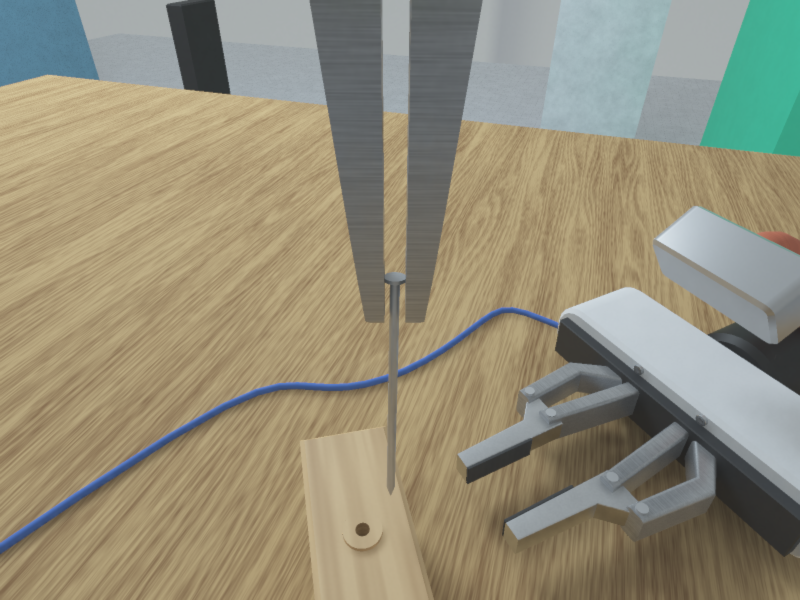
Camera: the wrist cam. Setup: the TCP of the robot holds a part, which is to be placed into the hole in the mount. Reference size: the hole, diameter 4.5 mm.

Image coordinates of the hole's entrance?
[362, 529]
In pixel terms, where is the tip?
[390, 495]
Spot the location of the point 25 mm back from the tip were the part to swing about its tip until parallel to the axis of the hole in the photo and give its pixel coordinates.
[390, 441]
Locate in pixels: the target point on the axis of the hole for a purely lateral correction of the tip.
[361, 515]
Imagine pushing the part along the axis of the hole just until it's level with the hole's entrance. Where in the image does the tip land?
[390, 509]
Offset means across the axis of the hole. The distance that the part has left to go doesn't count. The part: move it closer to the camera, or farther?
Closer
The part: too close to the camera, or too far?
Too far
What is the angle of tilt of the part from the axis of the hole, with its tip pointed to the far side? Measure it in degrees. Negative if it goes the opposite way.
-8
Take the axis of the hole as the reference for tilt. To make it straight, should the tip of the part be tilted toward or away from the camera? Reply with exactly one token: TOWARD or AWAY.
AWAY
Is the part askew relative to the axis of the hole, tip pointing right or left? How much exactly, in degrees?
1° left
